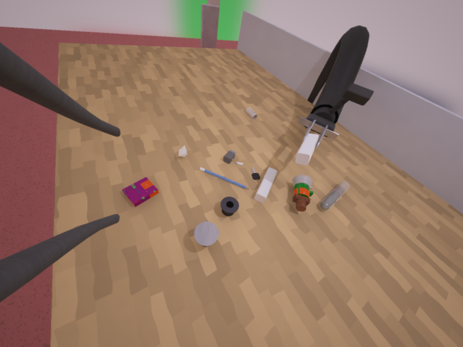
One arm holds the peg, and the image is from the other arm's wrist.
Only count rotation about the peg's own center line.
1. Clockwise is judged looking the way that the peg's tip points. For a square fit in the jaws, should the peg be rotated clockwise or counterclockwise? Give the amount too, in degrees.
Counterclockwise, 19°
